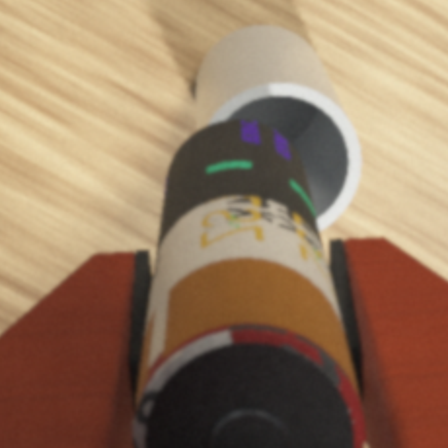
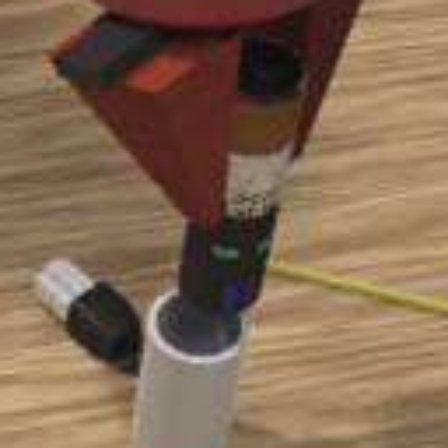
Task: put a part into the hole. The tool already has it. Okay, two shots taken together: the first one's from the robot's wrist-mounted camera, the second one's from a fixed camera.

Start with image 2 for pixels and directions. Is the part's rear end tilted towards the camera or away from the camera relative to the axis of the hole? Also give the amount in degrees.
1° away

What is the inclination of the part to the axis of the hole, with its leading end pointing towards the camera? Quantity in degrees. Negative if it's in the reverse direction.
1

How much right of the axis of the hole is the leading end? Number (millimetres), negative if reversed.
3.3

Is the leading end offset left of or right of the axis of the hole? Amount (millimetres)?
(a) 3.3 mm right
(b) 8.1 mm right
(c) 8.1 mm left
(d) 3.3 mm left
a

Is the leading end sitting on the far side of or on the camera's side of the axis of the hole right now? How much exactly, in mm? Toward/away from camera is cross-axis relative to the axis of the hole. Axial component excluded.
6.2 mm to the far side

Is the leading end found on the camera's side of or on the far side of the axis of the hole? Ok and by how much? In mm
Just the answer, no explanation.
6.2 mm to the far side

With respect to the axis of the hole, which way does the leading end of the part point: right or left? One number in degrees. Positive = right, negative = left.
-1

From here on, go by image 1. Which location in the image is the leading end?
(236,187)

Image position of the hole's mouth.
(279,163)

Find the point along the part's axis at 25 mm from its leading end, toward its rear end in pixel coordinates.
(239,251)

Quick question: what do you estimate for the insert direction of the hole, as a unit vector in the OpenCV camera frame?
[-0.01, -0.14, 0.99]

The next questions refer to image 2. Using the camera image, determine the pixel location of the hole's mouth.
(198,323)

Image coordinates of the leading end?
(218,285)

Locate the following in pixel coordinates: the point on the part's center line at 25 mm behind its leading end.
(232,213)

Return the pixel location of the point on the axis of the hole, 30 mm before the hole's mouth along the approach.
(212,240)

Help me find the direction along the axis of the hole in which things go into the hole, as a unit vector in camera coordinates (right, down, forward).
[-0.01, 0.62, 0.79]

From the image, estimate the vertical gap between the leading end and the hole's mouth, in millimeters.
8.5

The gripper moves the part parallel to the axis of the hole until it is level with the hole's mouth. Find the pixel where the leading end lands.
(214,308)

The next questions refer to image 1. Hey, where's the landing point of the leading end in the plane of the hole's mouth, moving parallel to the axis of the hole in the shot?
(234,169)

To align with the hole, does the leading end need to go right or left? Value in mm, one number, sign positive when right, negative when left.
7.0
